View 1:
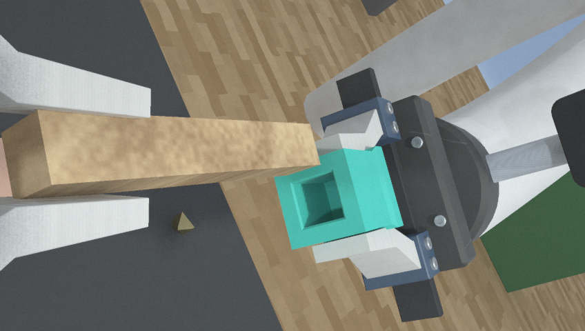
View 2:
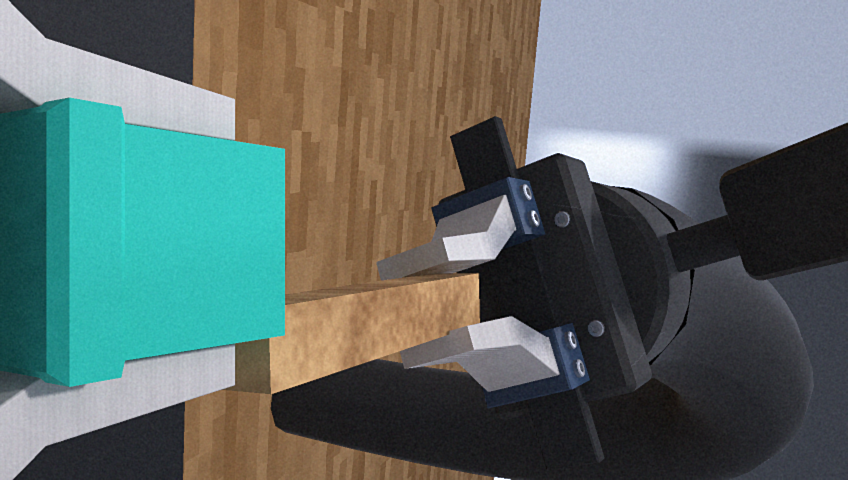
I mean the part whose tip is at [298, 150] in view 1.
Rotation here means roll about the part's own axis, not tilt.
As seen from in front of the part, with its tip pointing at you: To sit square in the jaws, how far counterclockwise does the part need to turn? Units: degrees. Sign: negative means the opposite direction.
+17

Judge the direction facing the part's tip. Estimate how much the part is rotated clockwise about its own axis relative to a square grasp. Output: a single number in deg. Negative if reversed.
+17
